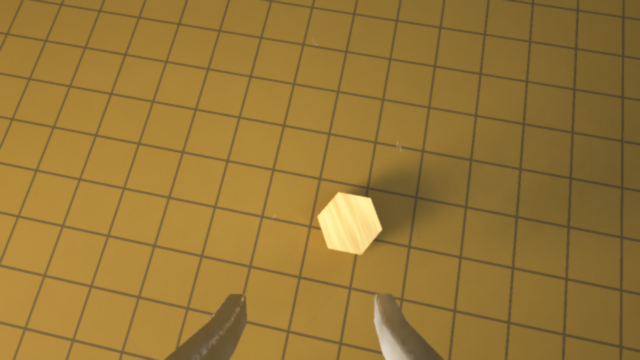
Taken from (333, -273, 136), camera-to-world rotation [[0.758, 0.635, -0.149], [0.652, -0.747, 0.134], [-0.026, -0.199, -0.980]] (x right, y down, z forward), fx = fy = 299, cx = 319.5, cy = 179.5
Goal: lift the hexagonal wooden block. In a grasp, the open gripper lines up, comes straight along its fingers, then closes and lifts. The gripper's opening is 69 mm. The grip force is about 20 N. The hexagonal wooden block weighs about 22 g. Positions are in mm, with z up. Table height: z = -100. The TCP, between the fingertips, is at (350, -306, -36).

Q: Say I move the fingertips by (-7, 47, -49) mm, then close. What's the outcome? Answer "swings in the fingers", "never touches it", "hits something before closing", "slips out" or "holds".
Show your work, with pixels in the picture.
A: Open fingertips: (302, 235) and (397, 234)
Their height above the table: 16 mm
Way in: clear.
The fingers overlap it by 15 mm from their tips.
Width at the pads: 41 mm
Once gripped, the pads press on it about 10° from head-on.
Weight: about 22 g
Center of mass: (348, 223)
The pads can hold that.
Answer: holds

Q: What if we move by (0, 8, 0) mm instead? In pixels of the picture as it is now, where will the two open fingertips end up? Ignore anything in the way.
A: (256, 297) and (384, 296)

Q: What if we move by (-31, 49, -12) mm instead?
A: (270, 206) and (382, 205)

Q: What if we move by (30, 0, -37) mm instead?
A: (294, 328) and (401, 328)

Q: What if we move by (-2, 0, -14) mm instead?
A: (250, 301) and (367, 300)
